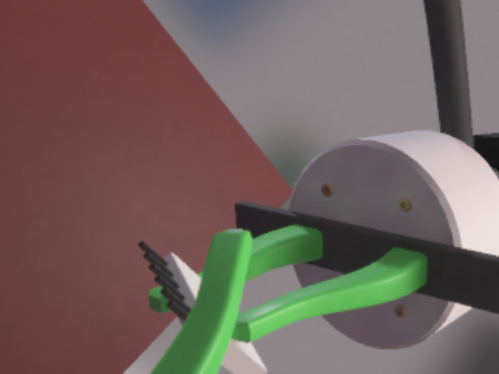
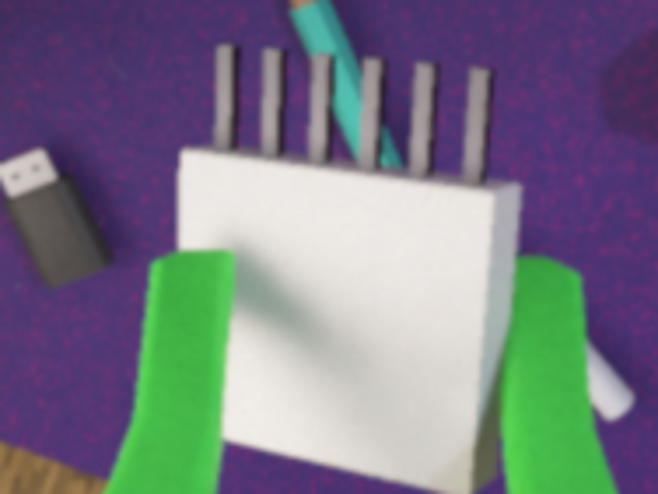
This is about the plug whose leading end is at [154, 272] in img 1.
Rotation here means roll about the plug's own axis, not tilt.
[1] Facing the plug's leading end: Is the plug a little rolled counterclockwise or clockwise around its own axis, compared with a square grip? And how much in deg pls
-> 29 deg clockwise
